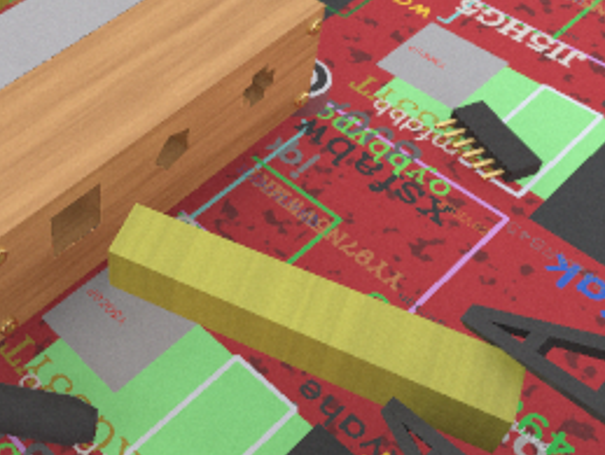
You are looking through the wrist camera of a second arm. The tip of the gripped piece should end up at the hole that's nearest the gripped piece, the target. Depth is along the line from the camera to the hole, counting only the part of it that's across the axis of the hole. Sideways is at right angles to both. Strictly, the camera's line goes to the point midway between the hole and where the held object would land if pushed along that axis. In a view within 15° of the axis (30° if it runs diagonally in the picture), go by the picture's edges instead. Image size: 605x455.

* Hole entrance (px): (77, 220)
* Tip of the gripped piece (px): (122, 244)
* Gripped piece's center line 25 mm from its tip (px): (209, 280)
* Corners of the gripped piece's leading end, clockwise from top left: (136, 202), (135, 237), (109, 284), (108, 250)
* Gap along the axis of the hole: 14 mm
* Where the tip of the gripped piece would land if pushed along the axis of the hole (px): (87, 214)

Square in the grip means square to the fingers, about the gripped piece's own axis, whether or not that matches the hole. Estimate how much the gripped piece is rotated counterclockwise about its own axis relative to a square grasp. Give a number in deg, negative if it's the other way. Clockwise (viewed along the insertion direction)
-24

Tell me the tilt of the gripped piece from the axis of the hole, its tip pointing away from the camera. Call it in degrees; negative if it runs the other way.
-10

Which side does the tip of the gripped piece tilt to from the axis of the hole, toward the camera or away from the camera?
Toward

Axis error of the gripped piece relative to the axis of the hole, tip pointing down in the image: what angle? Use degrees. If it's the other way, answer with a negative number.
17

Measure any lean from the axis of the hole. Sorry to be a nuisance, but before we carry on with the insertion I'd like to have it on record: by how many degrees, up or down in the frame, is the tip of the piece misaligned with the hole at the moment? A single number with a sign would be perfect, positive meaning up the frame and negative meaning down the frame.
-17°

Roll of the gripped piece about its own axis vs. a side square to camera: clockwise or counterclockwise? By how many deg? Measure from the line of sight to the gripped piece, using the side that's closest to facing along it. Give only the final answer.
Clockwise, 30°
